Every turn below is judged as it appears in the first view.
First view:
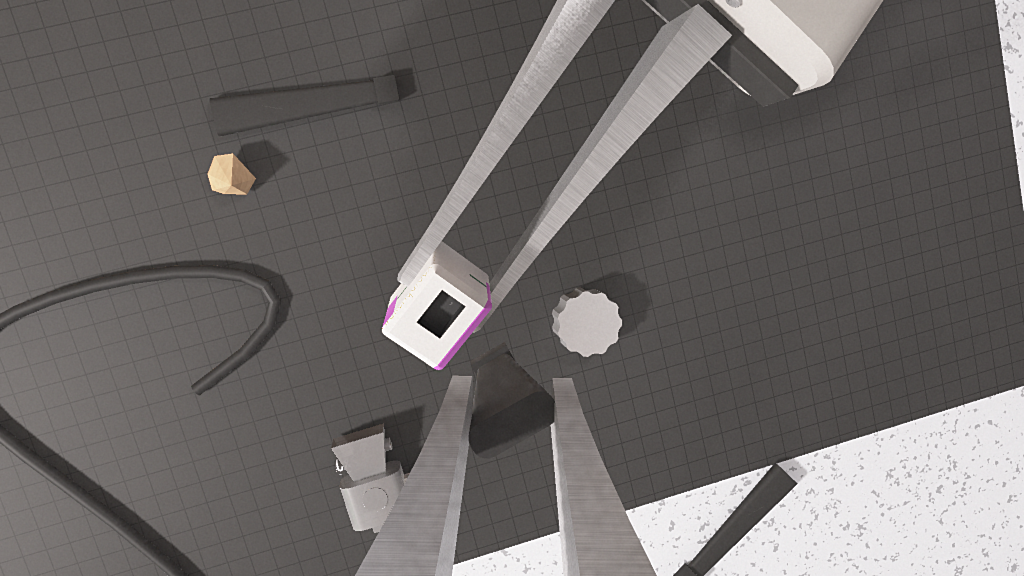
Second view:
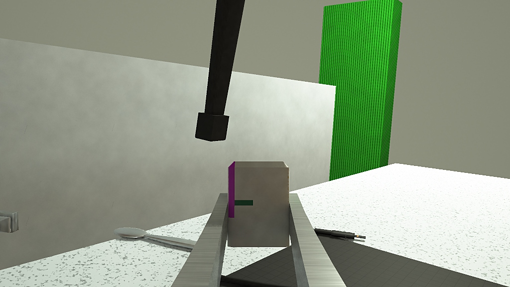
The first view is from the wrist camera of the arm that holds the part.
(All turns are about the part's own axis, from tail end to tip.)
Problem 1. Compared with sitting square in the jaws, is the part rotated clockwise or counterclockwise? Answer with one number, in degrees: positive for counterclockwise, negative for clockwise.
30
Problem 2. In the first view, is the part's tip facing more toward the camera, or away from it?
Away
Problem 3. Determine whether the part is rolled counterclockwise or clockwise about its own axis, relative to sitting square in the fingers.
Counterclockwise
